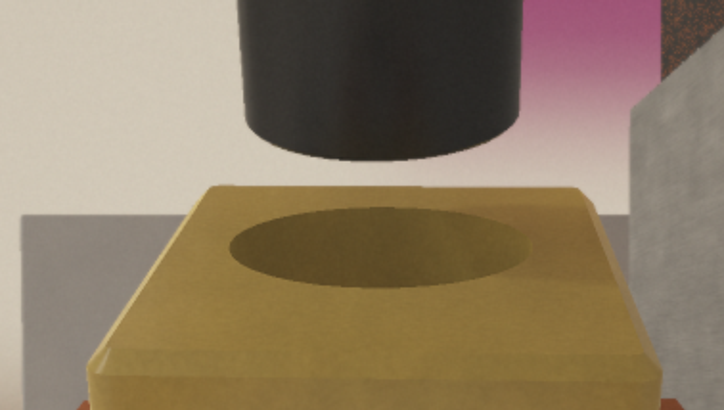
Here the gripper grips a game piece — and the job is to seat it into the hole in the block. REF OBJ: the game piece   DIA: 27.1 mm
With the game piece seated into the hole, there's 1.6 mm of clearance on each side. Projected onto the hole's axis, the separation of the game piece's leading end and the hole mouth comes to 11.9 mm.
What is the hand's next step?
Swing the game piece's rear end 8.2° further from the camera, pivoting on its leading end. Shift the game piece 3.9 mm nearer to the camera. Then push it straight in.
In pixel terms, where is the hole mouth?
x=380, y=243
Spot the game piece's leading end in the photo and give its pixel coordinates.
x=382, y=115
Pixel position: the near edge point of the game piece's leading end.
x=382, y=161
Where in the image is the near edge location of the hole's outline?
x=380, y=288
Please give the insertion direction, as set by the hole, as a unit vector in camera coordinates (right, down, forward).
[0.01, 0.92, 0.40]
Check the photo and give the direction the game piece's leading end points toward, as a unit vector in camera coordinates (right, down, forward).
[0.03, 0.85, 0.52]
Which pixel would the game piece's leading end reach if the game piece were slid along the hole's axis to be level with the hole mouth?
x=382, y=233
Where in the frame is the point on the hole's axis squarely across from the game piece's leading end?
x=380, y=122
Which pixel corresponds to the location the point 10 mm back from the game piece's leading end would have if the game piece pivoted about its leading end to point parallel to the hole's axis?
x=382, y=10
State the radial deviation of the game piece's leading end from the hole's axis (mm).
3.9 mm
